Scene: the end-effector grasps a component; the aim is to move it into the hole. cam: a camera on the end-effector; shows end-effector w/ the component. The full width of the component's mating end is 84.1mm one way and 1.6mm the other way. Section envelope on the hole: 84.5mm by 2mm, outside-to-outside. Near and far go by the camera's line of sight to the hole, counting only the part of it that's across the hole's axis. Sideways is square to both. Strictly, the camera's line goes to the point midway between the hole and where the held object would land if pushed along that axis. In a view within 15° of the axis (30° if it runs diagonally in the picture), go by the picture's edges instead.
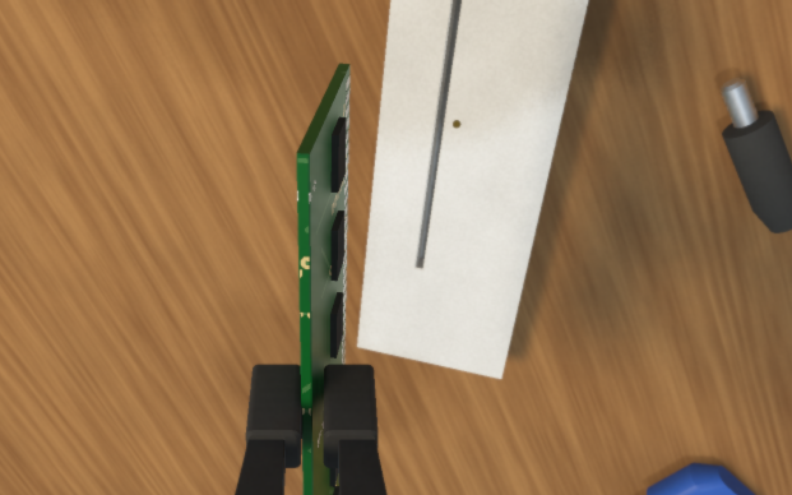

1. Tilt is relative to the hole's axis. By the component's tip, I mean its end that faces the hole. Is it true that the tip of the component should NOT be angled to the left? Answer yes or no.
yes
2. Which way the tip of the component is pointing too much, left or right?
It points too much to the left.
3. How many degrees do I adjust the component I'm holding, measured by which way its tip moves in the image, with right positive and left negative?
6°
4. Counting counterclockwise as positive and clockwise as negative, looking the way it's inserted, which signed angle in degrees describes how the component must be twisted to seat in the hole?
-3°
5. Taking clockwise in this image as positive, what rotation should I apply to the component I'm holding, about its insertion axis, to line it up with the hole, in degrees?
+3°
